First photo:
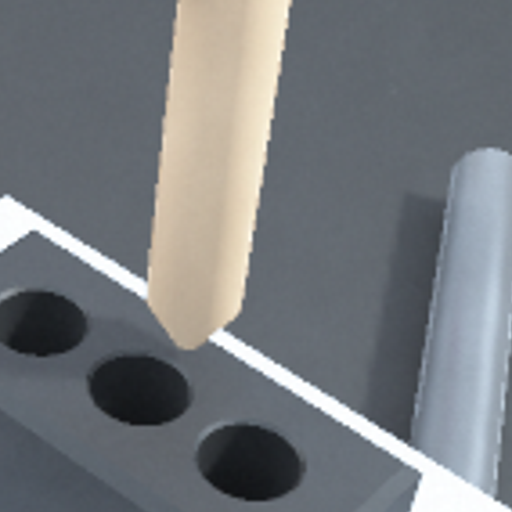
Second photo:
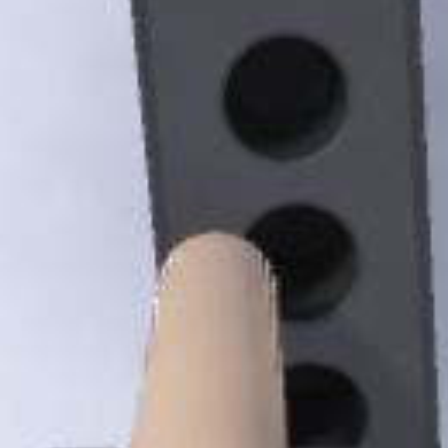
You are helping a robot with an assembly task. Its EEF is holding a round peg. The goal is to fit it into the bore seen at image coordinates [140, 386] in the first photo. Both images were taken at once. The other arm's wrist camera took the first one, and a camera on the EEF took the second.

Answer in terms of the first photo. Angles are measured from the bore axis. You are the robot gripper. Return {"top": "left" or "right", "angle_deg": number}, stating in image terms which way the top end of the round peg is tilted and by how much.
{"top": "left", "angle_deg": 2}
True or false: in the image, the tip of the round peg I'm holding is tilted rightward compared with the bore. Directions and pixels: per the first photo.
True
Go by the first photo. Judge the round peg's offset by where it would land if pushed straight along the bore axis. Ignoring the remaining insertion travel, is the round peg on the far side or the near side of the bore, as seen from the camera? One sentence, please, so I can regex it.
It is on the far side.
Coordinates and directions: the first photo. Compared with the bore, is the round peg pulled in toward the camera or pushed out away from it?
Pushed out
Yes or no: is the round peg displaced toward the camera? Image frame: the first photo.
No
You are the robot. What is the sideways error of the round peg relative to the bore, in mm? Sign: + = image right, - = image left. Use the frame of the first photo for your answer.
+4.8 mm
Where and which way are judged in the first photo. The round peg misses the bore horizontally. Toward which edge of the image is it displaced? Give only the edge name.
right
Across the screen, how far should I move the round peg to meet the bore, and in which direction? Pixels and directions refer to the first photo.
4.8 mm to the left
